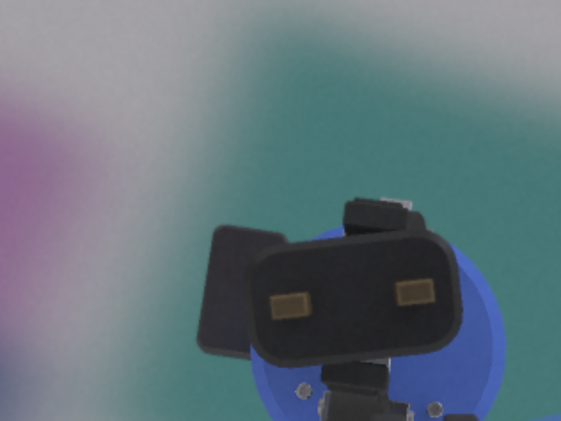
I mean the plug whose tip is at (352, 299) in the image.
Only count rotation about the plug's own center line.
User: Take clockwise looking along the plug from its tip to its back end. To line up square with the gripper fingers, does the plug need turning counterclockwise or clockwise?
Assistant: Clockwise
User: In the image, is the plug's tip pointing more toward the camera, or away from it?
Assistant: Toward
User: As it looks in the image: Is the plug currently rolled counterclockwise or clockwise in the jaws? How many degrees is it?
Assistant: Counterclockwise, 14°
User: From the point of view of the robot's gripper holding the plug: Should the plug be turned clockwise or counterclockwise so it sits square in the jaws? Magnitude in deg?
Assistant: Counterclockwise, 14°
